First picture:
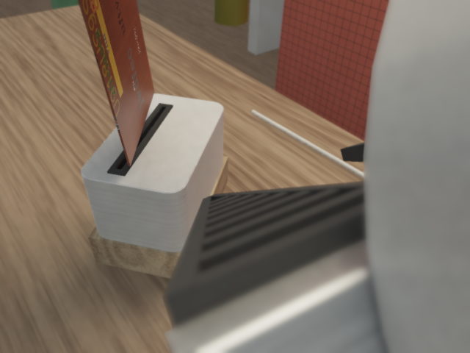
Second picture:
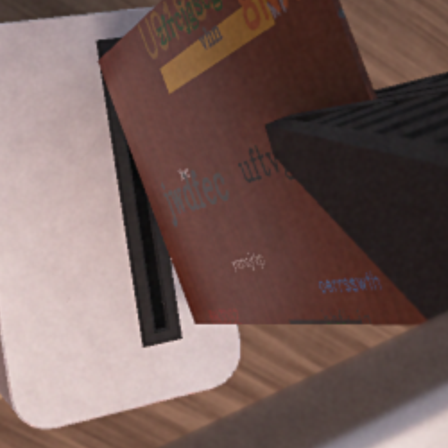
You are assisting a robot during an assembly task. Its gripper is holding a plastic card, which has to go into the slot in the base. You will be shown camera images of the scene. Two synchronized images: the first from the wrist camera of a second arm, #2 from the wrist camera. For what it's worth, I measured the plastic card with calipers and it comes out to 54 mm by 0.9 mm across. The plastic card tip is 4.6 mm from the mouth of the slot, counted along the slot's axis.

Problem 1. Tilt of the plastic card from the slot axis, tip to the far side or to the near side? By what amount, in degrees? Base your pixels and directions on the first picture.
Far side, 7°

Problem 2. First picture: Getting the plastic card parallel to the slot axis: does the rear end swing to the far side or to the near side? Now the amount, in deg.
Far side, 7°

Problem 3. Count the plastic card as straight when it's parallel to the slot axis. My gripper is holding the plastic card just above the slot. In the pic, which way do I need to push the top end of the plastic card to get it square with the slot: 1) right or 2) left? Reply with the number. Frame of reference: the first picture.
1

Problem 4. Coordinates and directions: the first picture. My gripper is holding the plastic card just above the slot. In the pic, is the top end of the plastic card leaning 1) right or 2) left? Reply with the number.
2

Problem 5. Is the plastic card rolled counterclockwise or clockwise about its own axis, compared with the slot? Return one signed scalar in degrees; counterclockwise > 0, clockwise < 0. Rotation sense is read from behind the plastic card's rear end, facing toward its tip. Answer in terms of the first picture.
10

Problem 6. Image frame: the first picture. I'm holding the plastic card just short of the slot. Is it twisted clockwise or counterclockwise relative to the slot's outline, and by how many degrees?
Counterclockwise, 10 degrees.
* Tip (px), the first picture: (142, 125)
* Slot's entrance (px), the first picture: (143, 133)
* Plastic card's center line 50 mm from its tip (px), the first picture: (118, 25)
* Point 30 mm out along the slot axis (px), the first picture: (135, 76)
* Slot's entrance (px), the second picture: (140, 190)
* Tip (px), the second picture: (147, 190)
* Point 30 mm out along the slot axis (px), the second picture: (194, 193)
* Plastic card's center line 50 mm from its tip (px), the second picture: (249, 149)
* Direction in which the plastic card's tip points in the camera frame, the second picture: [-0.33, 0.18, 0.93]
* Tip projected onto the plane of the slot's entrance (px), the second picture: (140, 190)
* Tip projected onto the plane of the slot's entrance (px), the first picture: (143, 133)

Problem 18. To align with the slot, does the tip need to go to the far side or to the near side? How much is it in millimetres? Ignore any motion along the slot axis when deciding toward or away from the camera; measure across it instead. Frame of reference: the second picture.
0 mm

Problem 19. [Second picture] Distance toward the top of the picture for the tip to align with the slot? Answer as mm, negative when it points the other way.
0
